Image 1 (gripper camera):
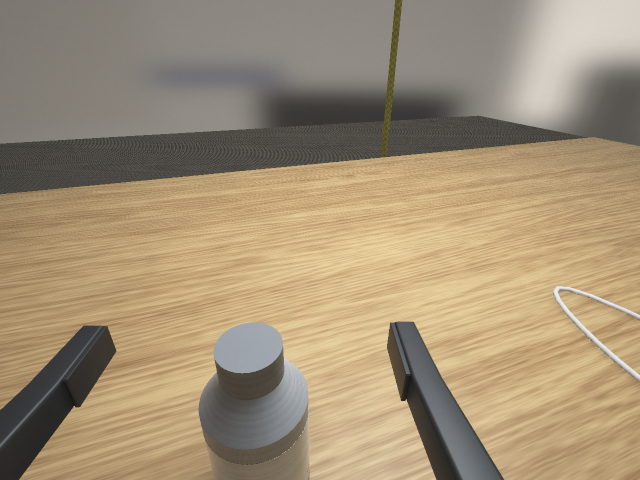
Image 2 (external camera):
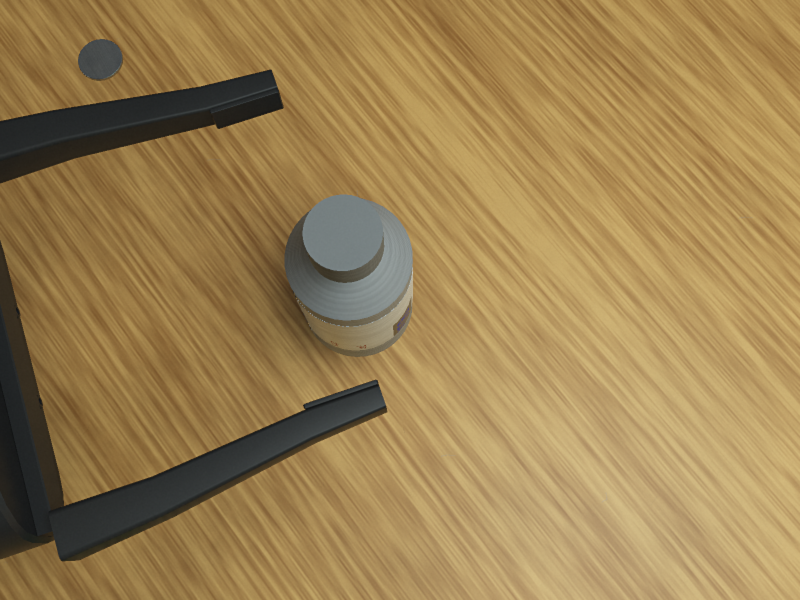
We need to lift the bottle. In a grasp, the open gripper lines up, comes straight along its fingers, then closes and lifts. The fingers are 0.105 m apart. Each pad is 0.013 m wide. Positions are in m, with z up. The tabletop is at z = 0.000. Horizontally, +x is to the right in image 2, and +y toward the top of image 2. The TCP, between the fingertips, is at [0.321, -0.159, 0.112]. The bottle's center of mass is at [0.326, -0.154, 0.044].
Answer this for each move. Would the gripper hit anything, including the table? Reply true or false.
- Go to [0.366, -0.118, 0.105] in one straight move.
false
